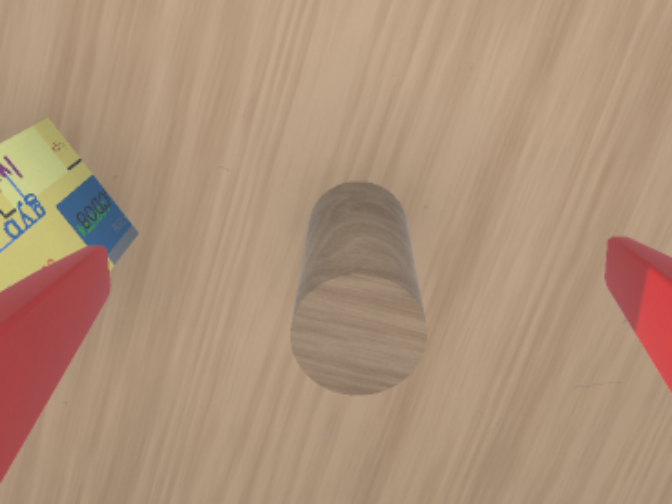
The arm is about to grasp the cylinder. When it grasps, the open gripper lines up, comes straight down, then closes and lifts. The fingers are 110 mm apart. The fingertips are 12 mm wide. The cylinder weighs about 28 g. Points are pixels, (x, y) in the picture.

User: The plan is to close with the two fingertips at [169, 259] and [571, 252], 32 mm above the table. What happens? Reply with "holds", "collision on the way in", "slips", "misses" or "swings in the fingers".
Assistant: holds
